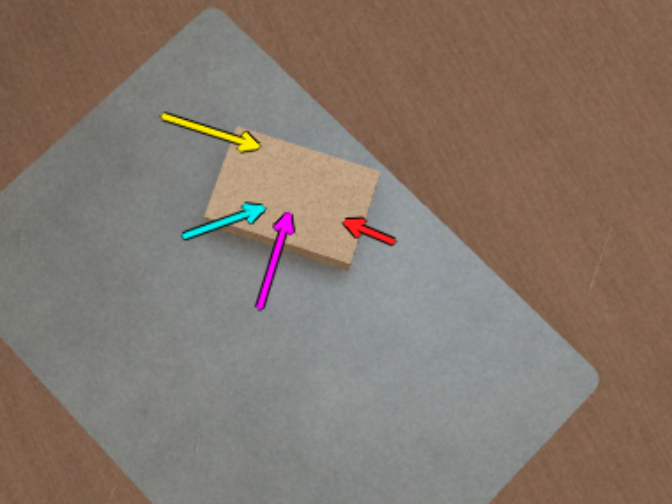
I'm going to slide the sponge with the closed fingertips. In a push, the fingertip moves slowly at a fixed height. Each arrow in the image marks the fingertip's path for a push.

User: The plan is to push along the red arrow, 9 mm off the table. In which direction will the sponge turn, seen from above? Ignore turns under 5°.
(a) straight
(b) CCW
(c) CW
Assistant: a

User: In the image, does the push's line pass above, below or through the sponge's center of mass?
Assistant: Through it

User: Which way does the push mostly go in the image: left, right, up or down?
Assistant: left

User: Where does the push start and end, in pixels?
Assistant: From (392, 241) to (347, 222)
